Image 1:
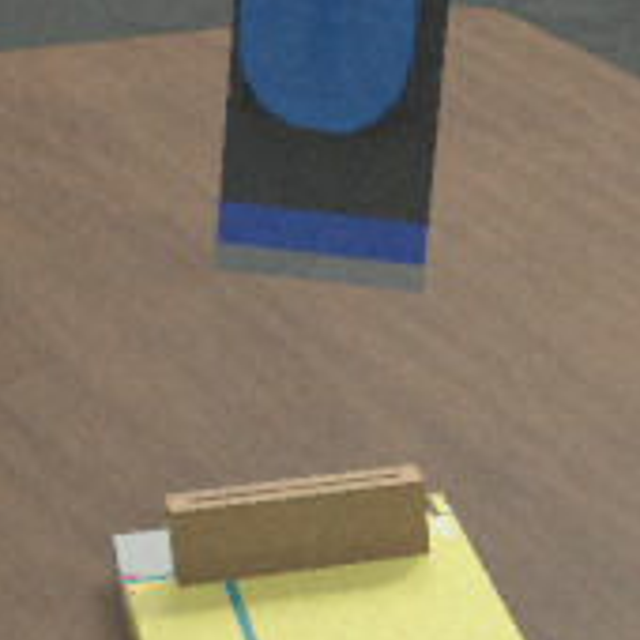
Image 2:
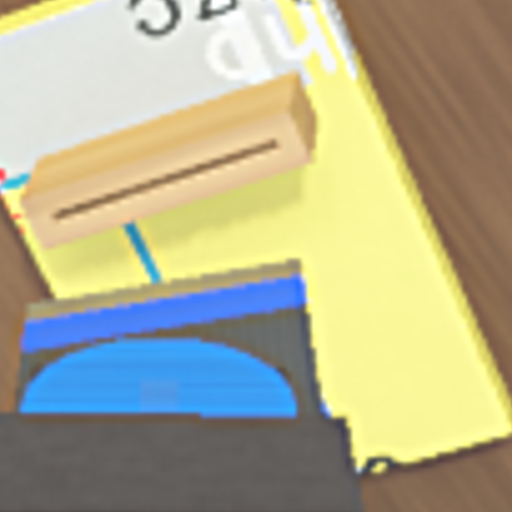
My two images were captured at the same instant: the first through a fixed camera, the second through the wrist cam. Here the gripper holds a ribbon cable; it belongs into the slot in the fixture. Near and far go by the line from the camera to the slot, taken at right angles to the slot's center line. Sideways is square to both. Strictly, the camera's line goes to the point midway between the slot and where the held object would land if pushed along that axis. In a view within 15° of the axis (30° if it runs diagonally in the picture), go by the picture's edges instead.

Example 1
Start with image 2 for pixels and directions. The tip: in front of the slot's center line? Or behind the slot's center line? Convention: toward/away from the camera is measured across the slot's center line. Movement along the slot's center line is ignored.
In front
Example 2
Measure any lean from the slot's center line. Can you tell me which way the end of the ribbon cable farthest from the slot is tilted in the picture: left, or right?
Right
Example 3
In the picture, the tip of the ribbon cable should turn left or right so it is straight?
right
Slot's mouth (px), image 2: (162, 182)
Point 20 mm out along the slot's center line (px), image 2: (135, 269)
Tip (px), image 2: (164, 282)
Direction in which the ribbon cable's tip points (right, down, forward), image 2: [-0.01, -0.33, 0.94]
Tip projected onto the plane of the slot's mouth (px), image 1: (337, 476)
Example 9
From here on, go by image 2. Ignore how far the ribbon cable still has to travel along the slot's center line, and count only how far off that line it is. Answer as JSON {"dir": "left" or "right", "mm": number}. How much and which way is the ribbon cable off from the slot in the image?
{"dir": "right", "mm": 3.3}
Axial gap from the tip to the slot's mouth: 29.9 mm
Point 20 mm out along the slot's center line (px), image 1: (282, 356)
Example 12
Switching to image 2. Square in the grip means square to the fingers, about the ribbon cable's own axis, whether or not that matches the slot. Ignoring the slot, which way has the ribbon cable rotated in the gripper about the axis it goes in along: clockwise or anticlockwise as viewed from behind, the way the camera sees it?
anticlockwise
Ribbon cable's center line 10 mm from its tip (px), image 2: (164, 328)
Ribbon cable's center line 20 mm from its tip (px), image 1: (330, 144)
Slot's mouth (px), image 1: (295, 487)
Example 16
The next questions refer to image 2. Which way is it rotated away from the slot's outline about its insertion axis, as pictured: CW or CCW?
CW
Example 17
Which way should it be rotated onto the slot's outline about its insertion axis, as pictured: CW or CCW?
CCW
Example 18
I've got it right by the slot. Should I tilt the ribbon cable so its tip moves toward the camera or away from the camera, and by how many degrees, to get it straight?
Tip toward the camera, 7°
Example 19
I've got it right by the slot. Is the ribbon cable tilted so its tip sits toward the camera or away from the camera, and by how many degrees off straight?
Tip away from the camera, 7°
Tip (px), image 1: (319, 281)
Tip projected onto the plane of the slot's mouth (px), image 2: (202, 150)
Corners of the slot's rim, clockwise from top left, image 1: (190, 499), (396, 473), (397, 476), (191, 502)
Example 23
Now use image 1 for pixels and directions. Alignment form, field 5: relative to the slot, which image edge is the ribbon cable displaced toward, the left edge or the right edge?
Right edge
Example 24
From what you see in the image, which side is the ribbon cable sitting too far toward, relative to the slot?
The right
